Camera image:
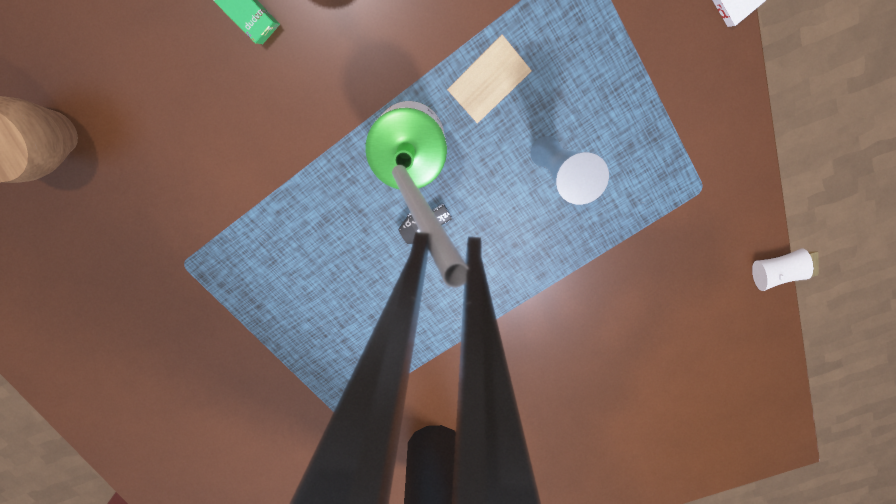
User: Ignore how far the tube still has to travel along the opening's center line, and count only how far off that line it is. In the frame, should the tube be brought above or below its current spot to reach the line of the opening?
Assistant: Above
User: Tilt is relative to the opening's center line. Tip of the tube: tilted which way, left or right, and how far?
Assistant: 10.7° to the left
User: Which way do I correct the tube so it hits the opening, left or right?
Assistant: right
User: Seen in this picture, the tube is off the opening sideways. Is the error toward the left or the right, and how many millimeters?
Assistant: Toward the left, 1 mm
